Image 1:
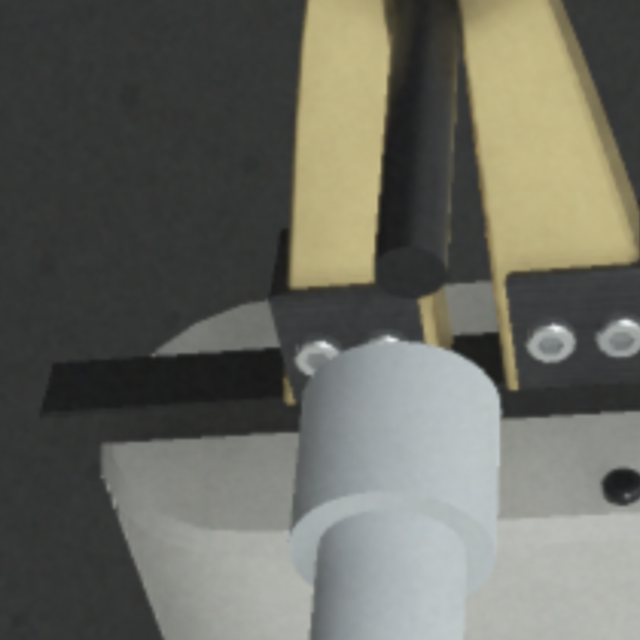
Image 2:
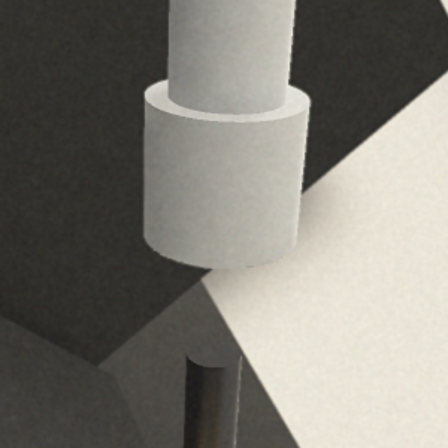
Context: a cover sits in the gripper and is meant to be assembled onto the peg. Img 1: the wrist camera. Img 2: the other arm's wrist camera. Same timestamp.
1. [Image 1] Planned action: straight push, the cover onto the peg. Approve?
Yes. It's lined up and straight, so guide it straight on.

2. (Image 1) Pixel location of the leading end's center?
(401, 405)

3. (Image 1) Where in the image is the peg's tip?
(409, 273)

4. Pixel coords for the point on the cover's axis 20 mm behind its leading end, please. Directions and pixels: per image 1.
(389, 593)

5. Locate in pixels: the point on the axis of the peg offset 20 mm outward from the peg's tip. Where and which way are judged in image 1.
(398, 444)

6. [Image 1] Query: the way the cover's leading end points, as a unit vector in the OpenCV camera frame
[0.07, -0.86, 0.50]

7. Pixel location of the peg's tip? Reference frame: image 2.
(214, 353)

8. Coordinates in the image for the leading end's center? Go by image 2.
(220, 237)

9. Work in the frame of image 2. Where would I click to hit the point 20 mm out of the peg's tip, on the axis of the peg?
(221, 200)

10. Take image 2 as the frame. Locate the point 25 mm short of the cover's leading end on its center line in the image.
(231, 7)

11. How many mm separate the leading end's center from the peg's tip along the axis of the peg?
15.6 mm

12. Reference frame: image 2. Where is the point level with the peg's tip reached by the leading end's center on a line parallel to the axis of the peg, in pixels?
(214, 353)

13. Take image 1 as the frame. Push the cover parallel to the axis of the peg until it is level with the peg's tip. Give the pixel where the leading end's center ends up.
(409, 273)

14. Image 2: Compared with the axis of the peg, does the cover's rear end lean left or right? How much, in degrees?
0°
